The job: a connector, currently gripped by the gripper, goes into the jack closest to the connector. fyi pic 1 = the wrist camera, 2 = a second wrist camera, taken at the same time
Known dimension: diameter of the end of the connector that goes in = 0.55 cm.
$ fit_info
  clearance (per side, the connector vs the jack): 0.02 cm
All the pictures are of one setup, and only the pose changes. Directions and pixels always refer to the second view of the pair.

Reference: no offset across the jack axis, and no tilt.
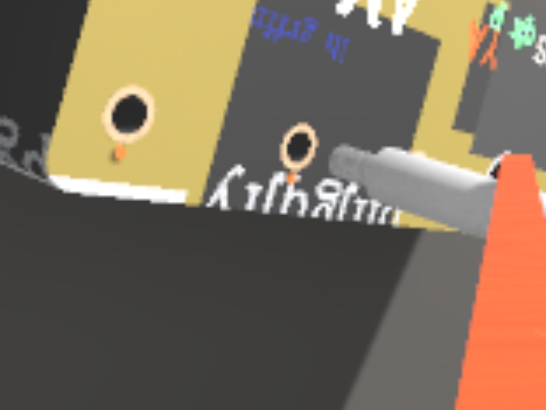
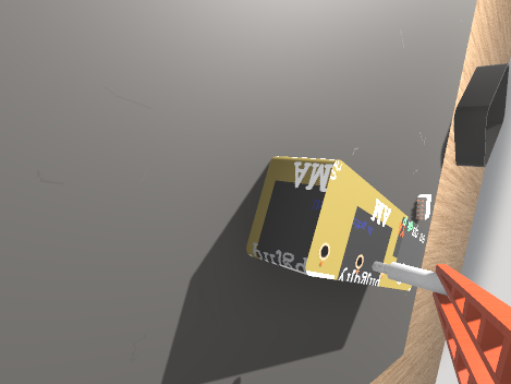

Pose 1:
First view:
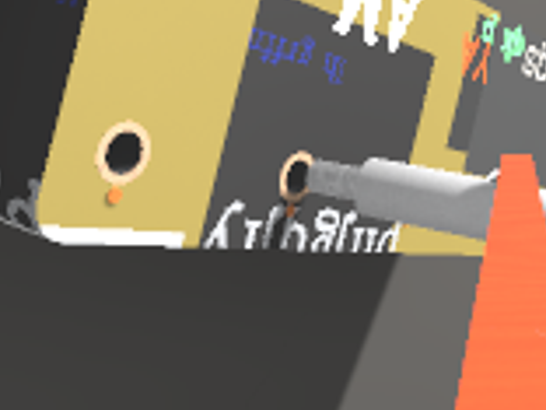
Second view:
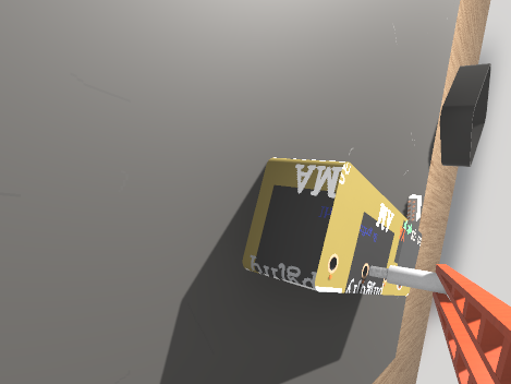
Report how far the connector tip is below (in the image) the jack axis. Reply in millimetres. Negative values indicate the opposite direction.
-0.8

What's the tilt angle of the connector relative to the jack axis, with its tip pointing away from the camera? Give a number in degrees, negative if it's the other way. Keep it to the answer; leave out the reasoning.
-7

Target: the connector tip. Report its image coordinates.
[369, 270]

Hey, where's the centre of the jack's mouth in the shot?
[365, 271]

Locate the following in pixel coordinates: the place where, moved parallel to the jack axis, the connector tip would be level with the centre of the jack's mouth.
[366, 269]

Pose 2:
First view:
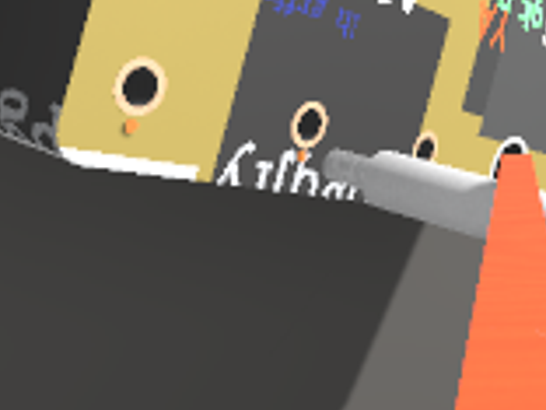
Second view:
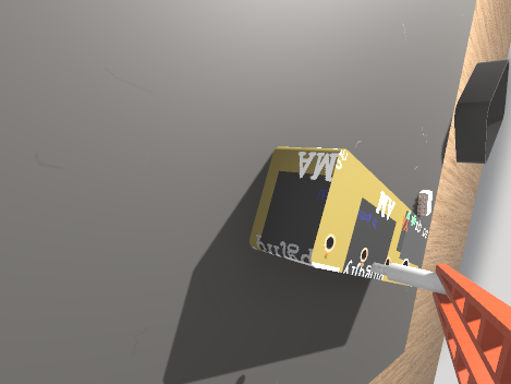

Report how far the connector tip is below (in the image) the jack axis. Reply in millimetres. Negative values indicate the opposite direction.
+5.4

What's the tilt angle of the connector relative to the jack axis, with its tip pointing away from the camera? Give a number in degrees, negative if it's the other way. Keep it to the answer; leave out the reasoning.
-2

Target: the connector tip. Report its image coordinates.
[372, 266]

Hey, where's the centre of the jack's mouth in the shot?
[364, 254]

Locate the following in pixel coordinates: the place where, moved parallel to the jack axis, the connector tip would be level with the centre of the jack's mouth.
[361, 264]

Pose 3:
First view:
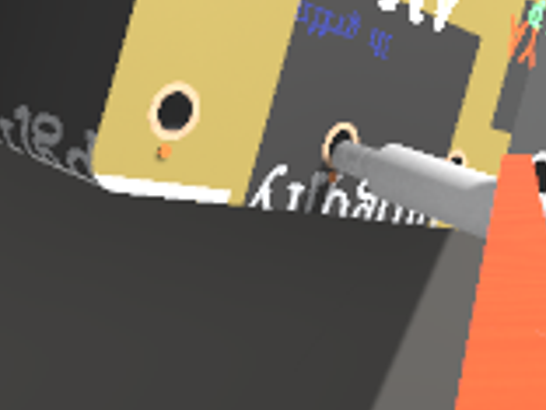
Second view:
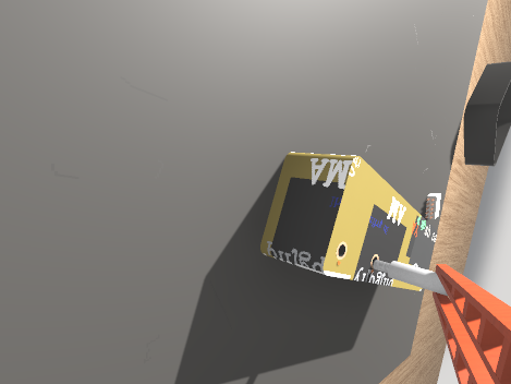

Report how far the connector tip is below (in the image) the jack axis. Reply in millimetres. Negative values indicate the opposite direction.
+1.4

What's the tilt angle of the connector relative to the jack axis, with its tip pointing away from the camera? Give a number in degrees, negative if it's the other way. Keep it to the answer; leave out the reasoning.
+1

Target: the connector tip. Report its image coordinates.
[374, 264]

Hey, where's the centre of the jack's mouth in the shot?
[374, 261]

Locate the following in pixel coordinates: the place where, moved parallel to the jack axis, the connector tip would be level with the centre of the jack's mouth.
[374, 263]

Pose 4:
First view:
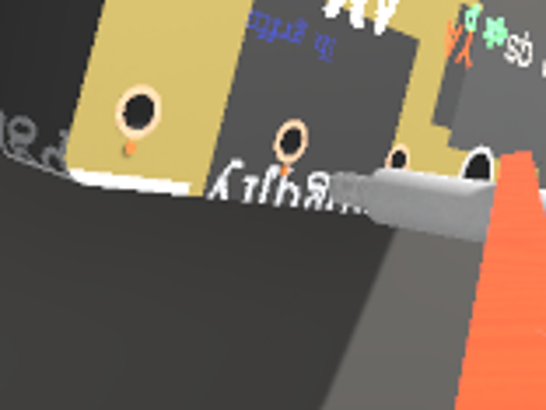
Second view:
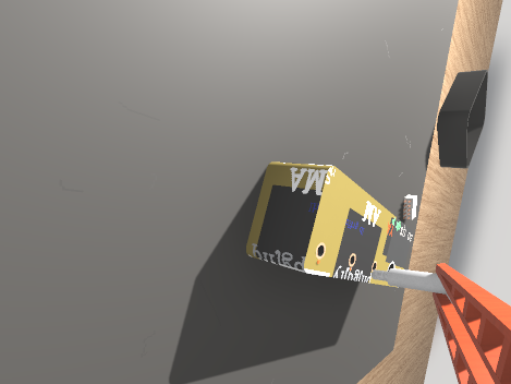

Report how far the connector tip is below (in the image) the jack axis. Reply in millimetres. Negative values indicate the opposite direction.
+5.2

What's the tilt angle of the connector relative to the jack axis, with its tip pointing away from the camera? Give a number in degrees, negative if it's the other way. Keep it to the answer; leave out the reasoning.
+4

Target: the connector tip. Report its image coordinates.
[372, 274]

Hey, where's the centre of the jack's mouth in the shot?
[352, 260]

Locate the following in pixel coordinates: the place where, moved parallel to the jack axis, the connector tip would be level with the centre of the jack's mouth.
[344, 267]
